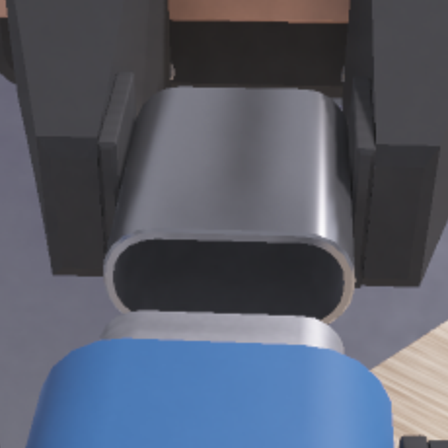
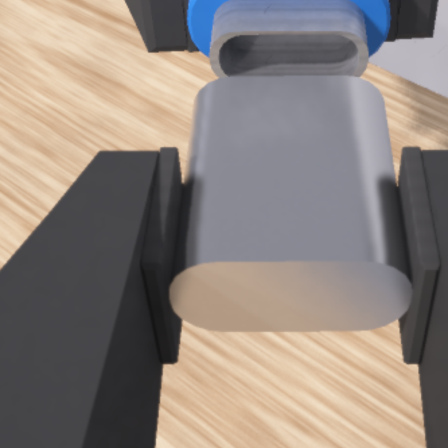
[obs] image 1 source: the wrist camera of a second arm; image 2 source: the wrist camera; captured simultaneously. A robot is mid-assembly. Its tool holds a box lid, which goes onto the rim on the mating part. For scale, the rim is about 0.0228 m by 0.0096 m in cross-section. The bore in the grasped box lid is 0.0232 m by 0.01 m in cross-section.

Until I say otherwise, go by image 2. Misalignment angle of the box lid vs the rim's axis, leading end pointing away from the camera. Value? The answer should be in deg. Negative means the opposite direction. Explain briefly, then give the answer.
If it were straight, the box lid would be seen about 40° from end-on
It's seen about 40° from end-on
Its rear end leans 40 - 40 = 0°
So: 0
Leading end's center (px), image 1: [227, 283]
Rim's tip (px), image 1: [220, 354]
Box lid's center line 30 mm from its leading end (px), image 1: [240, 136]
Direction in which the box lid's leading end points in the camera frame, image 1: [-0.08, 0.69, -0.72]
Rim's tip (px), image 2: [288, 59]
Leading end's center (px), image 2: [288, 110]
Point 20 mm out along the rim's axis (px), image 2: [289, 156]
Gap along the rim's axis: 11.4 mm
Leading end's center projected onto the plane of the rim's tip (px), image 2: [288, 58]
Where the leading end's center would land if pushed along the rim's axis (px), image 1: [220, 354]
